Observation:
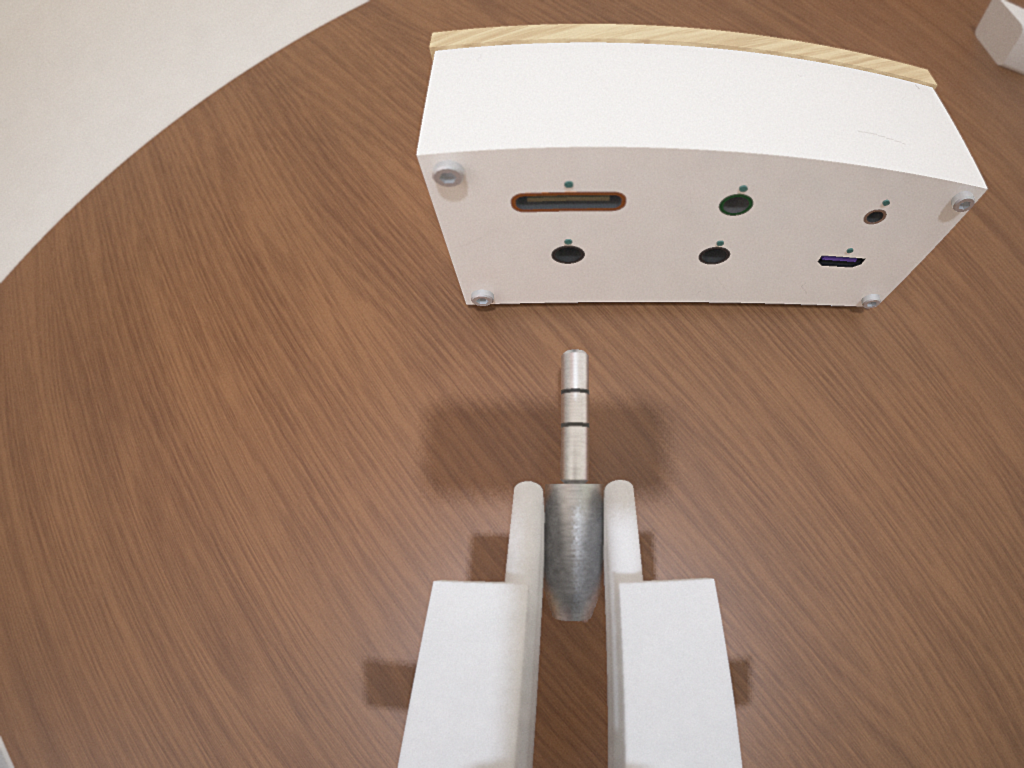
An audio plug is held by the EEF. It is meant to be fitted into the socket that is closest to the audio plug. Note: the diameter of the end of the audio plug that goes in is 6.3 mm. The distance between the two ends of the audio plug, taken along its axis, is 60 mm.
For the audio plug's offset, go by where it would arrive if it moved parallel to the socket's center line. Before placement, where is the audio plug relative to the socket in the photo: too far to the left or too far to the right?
It's too far to the right.
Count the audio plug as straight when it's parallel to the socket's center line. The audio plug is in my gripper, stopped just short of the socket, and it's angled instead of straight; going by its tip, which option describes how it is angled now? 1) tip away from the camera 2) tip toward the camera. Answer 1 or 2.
2
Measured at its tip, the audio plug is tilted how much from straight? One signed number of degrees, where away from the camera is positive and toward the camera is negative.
-9°
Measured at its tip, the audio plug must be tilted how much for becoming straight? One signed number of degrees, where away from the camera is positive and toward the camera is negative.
+9°
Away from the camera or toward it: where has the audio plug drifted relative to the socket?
Toward it
